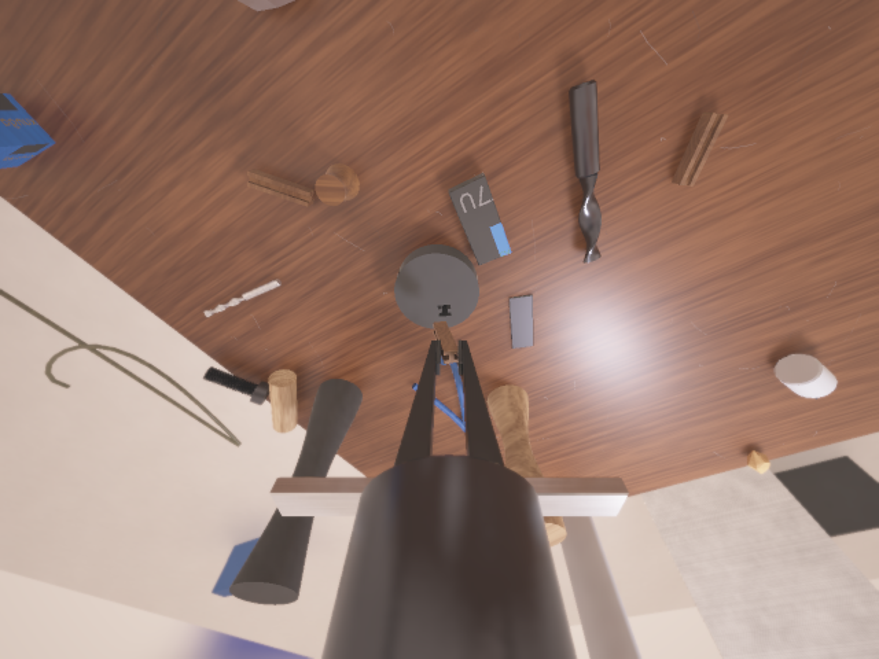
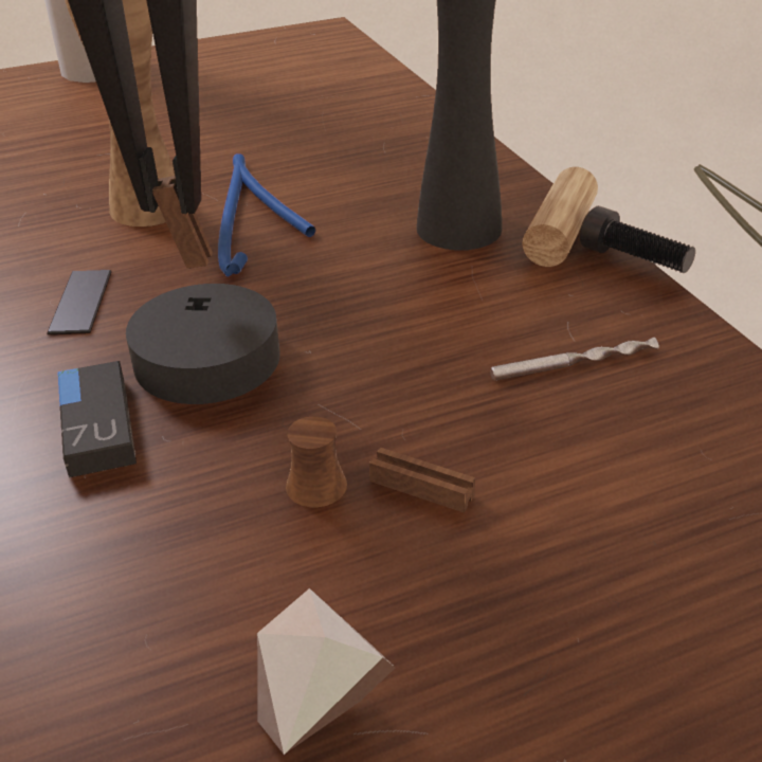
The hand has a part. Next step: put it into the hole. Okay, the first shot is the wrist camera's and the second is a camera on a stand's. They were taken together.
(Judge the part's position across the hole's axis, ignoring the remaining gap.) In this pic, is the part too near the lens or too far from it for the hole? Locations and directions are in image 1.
Too far
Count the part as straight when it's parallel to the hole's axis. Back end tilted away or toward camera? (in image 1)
toward
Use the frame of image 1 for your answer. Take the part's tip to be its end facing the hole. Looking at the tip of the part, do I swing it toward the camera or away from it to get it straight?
Toward
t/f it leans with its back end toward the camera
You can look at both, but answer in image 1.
true
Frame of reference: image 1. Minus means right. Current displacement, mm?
3.0 mm
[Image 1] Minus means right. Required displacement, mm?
-3.0 mm
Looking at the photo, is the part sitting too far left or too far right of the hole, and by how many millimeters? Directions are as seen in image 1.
Too far left, 3.0 mm
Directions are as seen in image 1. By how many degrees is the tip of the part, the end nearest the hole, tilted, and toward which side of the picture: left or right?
12° to the left
